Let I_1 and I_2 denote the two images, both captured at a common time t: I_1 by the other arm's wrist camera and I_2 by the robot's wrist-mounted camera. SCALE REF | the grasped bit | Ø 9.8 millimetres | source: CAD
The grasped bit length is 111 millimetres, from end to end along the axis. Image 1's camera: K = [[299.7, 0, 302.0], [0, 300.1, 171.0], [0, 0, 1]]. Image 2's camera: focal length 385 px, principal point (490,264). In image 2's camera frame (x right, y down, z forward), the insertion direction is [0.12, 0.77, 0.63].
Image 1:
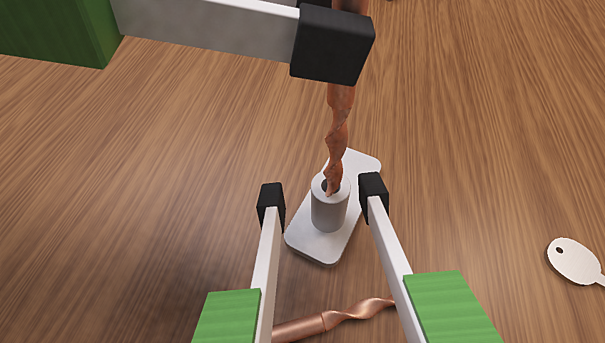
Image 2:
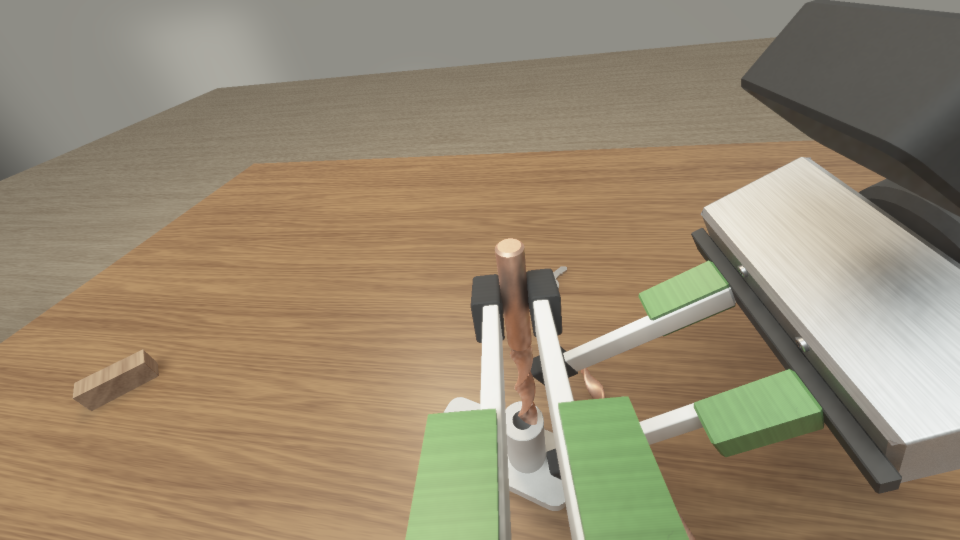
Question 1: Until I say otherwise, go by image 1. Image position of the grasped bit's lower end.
(331,190)
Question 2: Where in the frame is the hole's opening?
(330,185)
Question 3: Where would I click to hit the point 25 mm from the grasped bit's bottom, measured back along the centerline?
(334,161)
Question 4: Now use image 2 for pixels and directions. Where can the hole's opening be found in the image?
(522,419)
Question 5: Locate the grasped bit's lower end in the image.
(528,419)
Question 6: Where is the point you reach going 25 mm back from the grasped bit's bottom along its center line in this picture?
(525,391)
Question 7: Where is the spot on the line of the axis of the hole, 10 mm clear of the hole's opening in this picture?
(521,409)
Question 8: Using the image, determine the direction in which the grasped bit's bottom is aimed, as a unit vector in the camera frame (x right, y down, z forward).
[0.12, 0.77, 0.63]
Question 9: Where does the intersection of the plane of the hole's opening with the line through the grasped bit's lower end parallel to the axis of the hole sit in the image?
(528,419)
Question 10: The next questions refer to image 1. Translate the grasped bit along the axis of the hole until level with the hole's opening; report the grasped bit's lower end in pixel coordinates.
(331,190)
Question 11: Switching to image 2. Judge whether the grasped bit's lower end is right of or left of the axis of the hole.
Right
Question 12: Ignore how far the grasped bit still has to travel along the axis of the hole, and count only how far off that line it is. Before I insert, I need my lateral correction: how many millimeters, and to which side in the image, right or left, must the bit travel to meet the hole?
2.9 mm, left
